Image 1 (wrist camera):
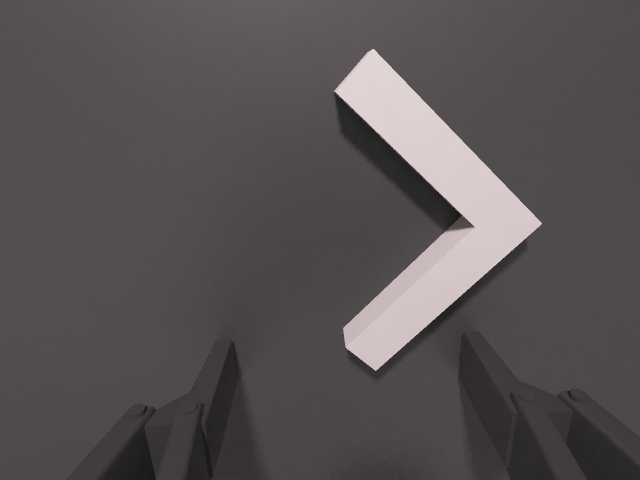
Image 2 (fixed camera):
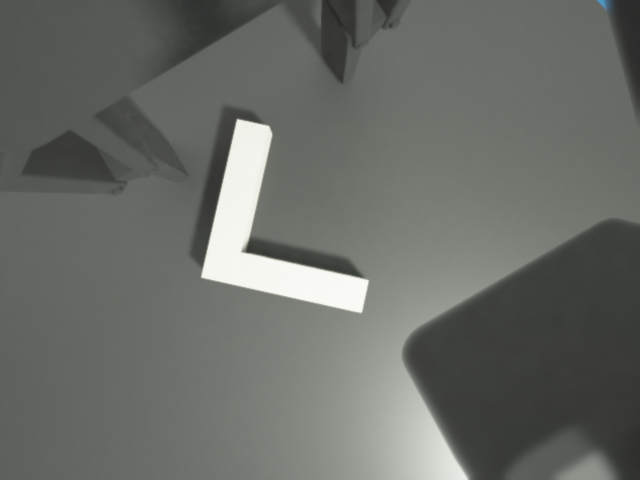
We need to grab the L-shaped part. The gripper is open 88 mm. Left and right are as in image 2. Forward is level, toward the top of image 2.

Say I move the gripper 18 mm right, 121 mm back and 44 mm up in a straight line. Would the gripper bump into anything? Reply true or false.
false
